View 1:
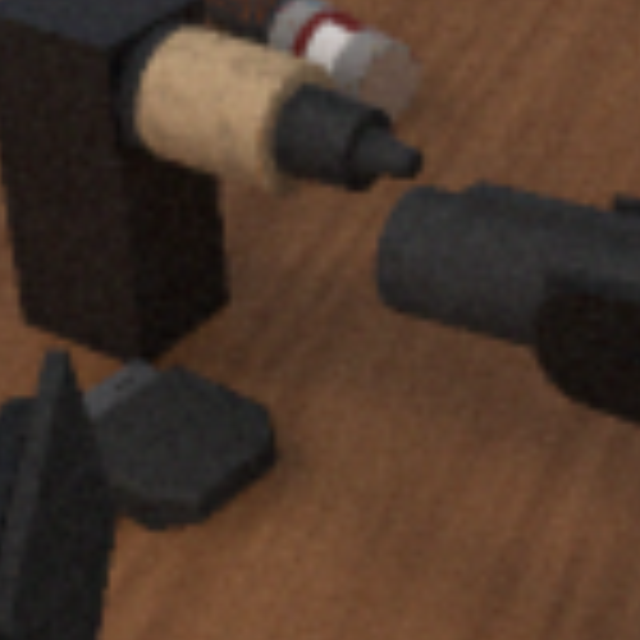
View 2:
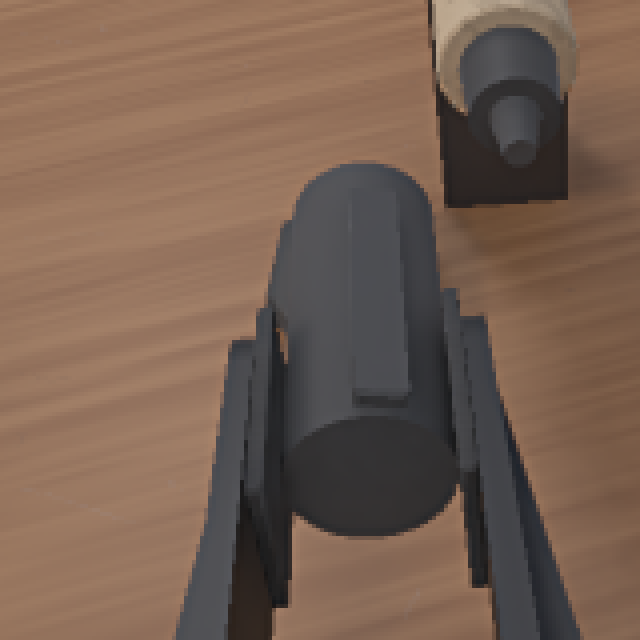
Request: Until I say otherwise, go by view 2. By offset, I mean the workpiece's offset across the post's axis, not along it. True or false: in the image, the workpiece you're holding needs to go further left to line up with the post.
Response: False
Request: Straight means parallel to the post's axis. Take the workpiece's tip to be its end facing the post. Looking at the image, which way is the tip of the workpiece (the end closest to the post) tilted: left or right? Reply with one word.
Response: left
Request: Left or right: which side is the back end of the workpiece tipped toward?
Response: Right
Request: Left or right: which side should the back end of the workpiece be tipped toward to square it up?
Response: Left
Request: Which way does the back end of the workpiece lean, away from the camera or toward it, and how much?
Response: Toward the camera, 3 degrees.
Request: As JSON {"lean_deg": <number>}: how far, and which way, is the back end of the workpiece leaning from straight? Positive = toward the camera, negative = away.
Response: {"lean_deg": 3}
